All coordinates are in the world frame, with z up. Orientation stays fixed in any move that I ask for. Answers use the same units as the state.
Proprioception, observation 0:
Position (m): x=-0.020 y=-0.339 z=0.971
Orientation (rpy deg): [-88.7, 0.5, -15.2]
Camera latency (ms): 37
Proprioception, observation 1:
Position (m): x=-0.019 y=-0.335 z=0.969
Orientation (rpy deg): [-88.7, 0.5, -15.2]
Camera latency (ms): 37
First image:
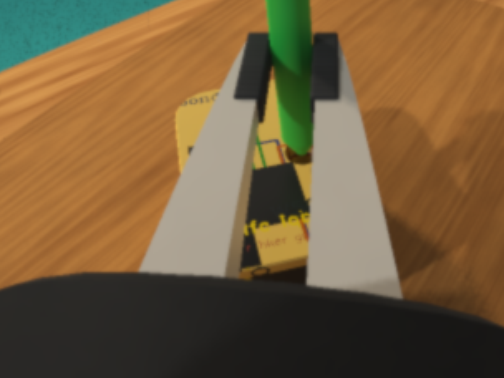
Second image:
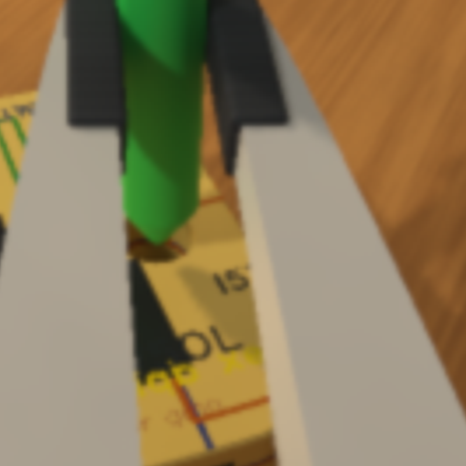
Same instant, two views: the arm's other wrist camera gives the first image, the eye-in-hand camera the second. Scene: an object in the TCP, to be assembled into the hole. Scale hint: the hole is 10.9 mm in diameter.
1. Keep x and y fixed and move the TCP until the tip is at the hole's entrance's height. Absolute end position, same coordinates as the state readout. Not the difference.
x=-0.019 y=-0.335 z=0.966
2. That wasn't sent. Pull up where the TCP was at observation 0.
x=-0.020 y=-0.339 z=0.971
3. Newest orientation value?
[-88.7, 0.5, -15.2]
